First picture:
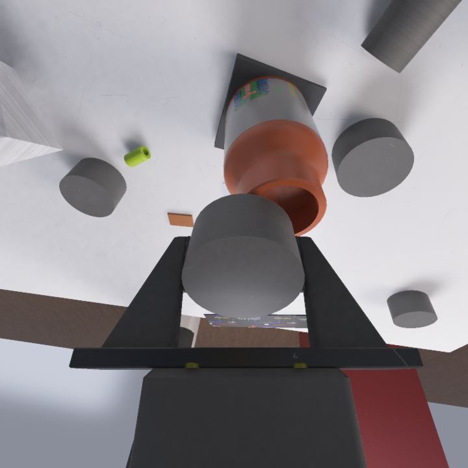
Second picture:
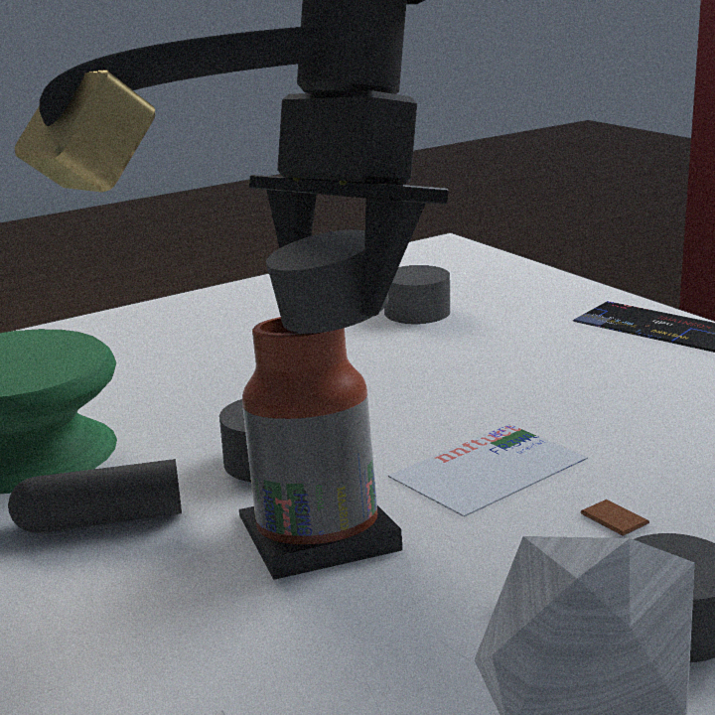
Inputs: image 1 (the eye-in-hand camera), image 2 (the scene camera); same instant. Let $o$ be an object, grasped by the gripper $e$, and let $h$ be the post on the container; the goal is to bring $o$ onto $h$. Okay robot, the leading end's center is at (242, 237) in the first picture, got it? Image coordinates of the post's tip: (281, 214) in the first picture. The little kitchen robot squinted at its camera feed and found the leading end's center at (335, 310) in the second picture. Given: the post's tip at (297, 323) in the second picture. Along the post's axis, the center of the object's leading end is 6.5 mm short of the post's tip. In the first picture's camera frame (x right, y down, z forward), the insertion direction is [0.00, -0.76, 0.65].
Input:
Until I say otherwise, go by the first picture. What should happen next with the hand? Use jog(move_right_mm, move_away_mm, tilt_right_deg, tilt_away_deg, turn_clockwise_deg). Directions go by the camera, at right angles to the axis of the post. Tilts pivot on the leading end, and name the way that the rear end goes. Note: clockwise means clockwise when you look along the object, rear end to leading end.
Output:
jog(18.7, -5.5, 0, 11, 0)

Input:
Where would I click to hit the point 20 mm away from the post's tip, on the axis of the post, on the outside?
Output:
(287, 249)

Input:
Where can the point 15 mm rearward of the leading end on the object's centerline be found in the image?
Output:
(242, 259)

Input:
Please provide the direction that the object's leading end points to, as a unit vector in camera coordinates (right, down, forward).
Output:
[0.03, -0.62, 0.78]

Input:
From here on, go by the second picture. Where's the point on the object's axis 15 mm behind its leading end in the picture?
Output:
(327, 277)

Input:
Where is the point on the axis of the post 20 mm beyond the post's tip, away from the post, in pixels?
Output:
(293, 278)

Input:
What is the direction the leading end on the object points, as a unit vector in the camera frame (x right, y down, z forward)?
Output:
[0.22, 0.90, 0.38]

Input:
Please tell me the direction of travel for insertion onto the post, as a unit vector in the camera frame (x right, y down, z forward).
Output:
[0.08, 0.96, 0.26]

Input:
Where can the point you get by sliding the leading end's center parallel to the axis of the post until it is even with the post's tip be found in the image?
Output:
(336, 325)

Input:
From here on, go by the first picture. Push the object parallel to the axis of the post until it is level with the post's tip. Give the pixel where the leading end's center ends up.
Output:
(242, 226)
